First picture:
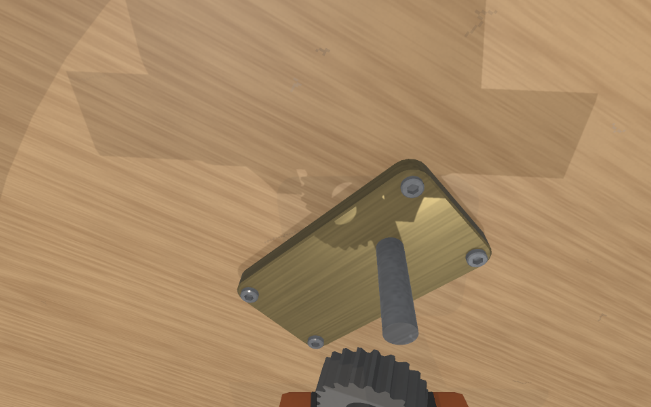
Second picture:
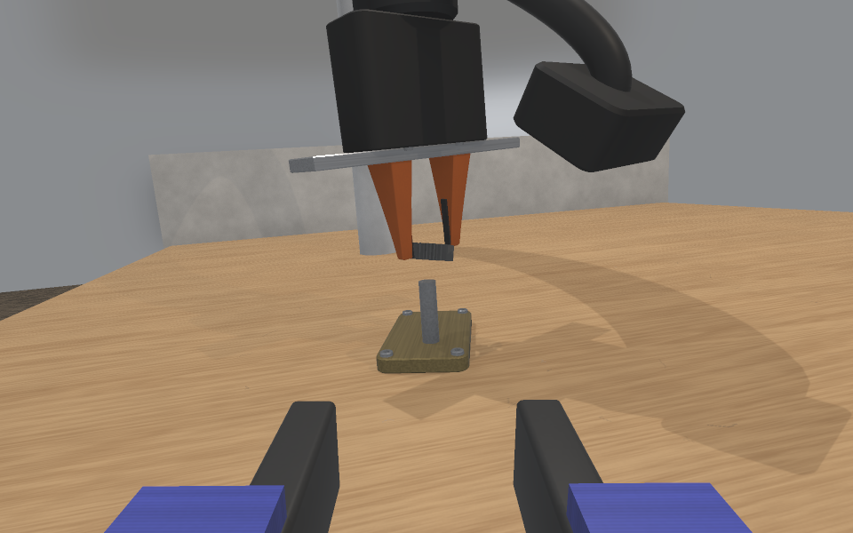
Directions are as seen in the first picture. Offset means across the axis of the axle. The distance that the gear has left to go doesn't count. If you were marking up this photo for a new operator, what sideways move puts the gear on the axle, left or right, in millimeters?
Right, 7.5 mm
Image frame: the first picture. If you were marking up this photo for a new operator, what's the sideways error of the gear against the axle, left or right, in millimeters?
Left, 7.5 mm
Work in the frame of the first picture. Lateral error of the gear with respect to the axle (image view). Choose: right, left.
Left
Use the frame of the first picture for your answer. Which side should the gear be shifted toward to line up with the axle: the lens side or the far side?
the lens side
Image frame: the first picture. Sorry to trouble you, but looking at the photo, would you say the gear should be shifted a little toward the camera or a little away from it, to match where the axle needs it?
toward
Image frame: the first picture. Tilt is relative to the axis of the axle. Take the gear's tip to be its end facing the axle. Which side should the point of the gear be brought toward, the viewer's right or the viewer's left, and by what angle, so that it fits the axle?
The viewer's left, 13°
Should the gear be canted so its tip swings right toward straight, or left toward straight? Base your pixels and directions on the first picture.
Left
